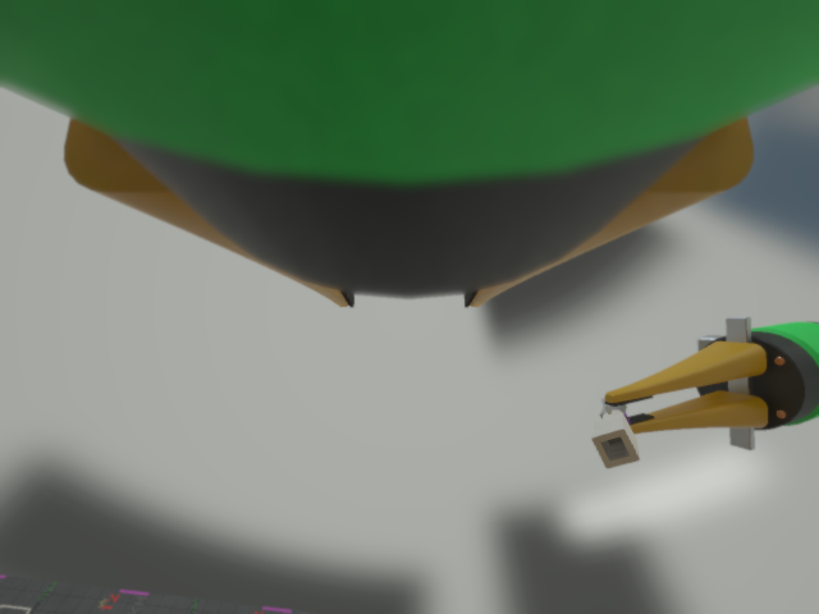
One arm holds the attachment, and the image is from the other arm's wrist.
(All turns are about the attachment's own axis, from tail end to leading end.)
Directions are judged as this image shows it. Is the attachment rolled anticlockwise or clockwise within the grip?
Anticlockwise
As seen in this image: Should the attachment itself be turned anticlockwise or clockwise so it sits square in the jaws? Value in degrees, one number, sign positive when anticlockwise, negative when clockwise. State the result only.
-23
